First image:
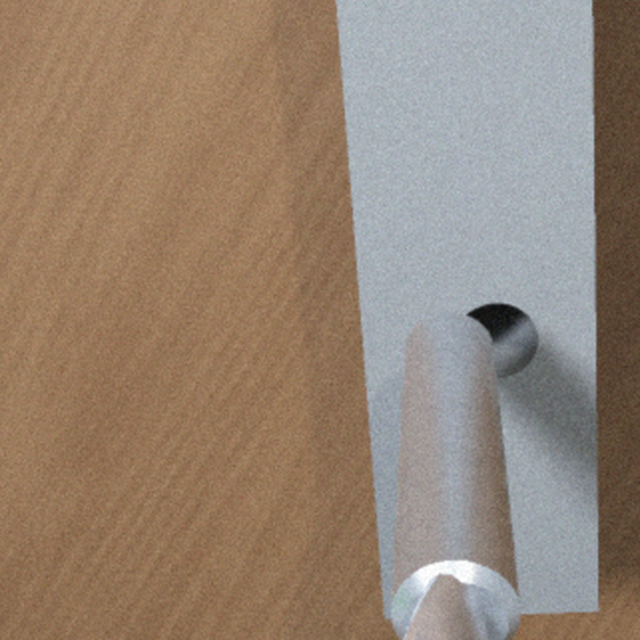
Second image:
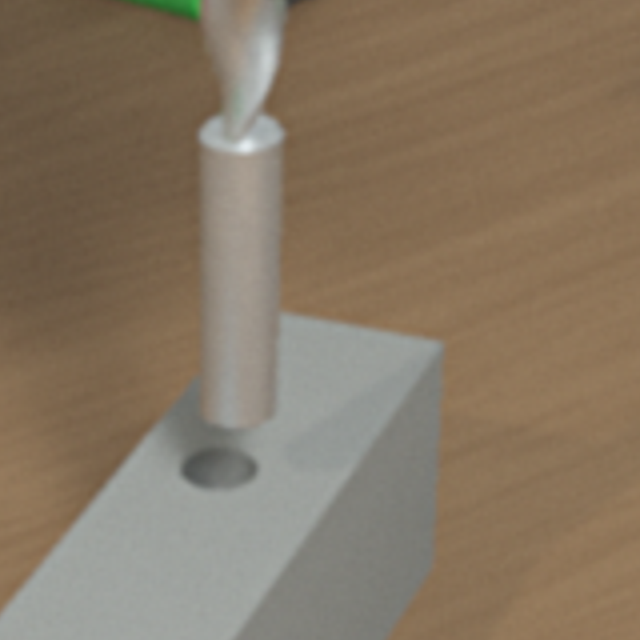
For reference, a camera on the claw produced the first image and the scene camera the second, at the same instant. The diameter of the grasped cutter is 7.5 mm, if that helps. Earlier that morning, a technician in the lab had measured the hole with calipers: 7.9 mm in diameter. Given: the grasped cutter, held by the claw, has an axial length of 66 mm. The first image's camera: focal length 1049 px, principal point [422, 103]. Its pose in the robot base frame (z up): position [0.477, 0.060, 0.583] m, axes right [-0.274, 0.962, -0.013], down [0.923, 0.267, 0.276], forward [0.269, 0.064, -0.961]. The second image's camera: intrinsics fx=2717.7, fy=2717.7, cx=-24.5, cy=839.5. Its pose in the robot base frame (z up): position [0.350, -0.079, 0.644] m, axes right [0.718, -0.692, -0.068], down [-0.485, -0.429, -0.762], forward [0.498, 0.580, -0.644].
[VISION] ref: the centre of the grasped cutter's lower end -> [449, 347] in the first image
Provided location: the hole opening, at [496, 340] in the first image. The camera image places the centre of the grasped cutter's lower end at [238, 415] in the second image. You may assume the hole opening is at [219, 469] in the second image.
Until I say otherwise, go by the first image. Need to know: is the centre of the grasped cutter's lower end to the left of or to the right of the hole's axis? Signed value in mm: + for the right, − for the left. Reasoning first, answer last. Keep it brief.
Leading end at [449, 347], hole at [496, 340]
Gap along the axis ≈ 10.2 mm
Pushed straight in, it lands at [447, 292]
Its miss has a component of 45.3 px to the left
Scale that way ≈ 10.67 px/mm
Offset = 45.3 / 10.67 = 4.2 mm
Answer: -4.2
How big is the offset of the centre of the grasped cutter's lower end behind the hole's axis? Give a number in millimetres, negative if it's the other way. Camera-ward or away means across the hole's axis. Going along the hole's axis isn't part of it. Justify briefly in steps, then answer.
The first image: leading end at [449, 347], hole at [496, 340]
The second image: leading end at [238, 415], hole at [219, 469]
Let g be the gap along the axis, d the offset away from the first image's camera, and s the offset to the right in the first image
s ≈ -4.2 mm
In the first image it looks 0.2 mm out along the axis: 0.48 g + 0.87 d + 0.04 s = 0.2
In the second image it looks 5.1 mm out along the axis: 0.84 g + 0.5 d + 0.2 s = 5.1
Solving: g = 10.2 mm, d = -5.2 mm
Answer: -5.2
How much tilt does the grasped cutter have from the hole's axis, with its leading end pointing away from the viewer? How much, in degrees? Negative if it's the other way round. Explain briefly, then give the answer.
If it were straight, the grasped cutter would be seen about 29° from end-on
It's seen about 31° from end-on
Its rear end leans 31 - 29 = 2° away from the viewer, so its leading end points toward the viewer
Answer: -2
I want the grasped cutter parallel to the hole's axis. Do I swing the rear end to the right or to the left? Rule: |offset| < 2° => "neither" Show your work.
Leading end at [449, 347]
30 mm back along its center line: [456, 629]
If it were straight, that would be at [455, 613]
The difference has a component of 0.3 px to the left
At about 17.69 px/mm, that's 0.3 / 17.69 = 0.0 mm
Its rear end leans asin(0.0 / 30) = 0° that way
Answer: neither
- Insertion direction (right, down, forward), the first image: [0.01, -0.28, 0.96]
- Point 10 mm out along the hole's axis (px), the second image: [218, 383]
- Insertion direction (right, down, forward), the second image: [0.07, 0.76, 0.64]
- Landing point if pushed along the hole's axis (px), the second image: [238, 504]
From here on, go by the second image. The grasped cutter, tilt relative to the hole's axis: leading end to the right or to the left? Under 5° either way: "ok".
ok
